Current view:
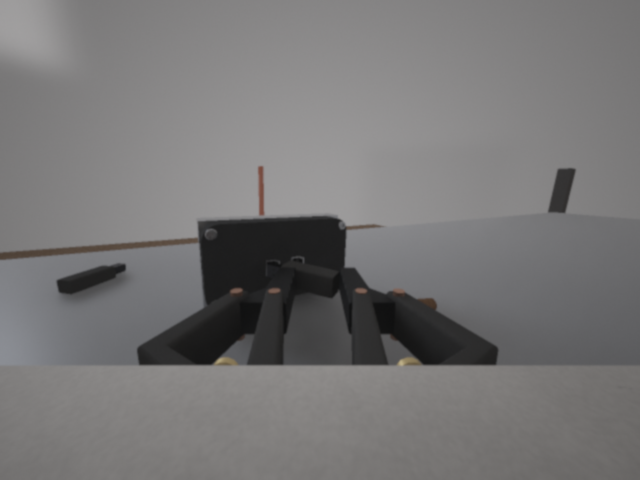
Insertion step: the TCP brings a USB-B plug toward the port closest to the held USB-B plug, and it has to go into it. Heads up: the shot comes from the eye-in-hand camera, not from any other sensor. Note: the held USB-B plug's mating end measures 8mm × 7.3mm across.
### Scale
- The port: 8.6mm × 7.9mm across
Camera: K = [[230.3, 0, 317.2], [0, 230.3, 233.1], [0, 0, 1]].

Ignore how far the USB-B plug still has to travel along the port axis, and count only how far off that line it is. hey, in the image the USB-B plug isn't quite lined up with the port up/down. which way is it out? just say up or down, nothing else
up

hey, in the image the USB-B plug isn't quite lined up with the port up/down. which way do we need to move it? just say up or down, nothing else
down

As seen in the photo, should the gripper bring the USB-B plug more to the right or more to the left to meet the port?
It should bring it more to the right.

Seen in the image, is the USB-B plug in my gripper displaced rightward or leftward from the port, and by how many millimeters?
Leftward, 4.1 mm

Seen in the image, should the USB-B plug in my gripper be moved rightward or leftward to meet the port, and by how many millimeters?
Rightward, 4.1 mm

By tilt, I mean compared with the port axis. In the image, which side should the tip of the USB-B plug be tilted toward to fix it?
Right
